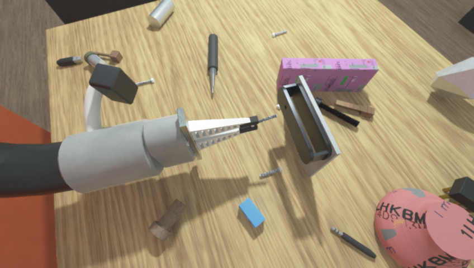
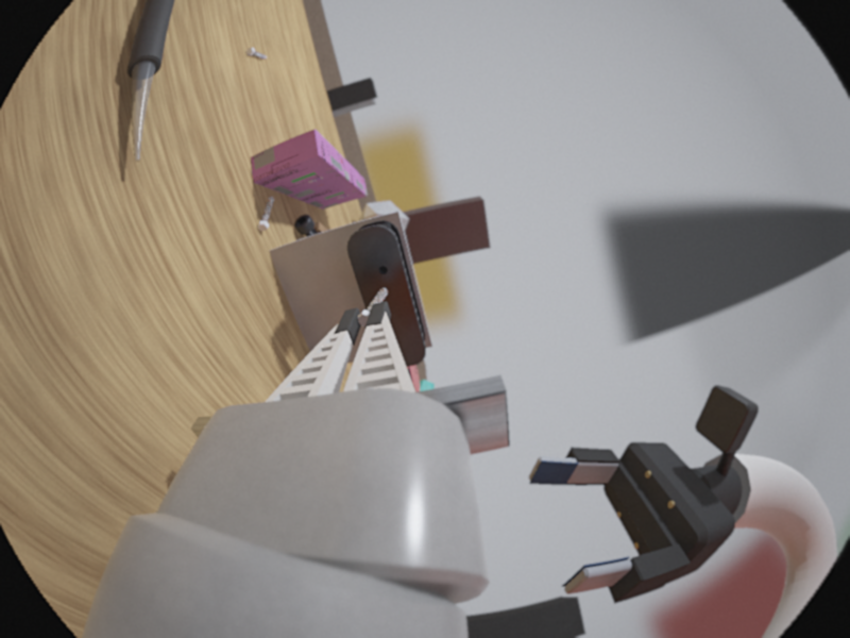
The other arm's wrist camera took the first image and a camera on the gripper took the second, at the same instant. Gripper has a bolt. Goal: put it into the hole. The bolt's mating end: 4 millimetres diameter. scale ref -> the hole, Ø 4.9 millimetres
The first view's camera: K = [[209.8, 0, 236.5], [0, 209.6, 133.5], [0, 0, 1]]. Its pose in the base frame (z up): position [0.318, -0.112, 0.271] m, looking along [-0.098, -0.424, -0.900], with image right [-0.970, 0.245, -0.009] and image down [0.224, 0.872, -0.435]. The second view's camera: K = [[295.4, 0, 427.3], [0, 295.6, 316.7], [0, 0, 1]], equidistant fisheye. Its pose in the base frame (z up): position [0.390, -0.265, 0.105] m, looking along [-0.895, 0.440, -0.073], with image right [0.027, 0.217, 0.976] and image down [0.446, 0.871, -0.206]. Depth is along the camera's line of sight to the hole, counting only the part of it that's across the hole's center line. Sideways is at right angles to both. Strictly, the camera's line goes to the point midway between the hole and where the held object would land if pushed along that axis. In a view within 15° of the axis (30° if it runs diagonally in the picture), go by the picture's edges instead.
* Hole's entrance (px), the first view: [285, 107]
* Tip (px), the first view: [276, 115]
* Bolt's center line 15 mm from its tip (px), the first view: [263, 120]
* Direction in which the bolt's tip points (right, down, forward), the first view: [0.94, -0.32, -0.07]
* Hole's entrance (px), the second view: [383, 270]
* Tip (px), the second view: [383, 291]
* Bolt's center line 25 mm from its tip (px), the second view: [367, 315]
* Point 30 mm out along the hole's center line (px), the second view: [375, 290]
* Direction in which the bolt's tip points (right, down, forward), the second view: [0.16, -0.49, 0.85]
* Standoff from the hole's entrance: 12.8 mm
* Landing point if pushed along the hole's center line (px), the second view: [386, 283]
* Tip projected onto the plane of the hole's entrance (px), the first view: [287, 113]
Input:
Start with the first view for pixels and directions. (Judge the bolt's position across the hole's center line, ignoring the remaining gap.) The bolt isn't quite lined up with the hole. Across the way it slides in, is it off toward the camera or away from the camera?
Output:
toward
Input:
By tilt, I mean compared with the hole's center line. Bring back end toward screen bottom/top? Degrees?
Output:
Toward screen top, 6°
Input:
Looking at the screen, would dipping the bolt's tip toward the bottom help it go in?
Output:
Yes
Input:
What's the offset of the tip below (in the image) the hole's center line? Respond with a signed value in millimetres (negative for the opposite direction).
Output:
6.8
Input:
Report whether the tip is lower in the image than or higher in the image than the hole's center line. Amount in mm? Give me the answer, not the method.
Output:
Lower, 6.8 mm
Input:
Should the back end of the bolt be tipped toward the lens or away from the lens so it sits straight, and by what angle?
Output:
Toward the lens, 9°
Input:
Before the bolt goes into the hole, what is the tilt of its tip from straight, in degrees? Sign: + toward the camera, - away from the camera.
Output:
+9°
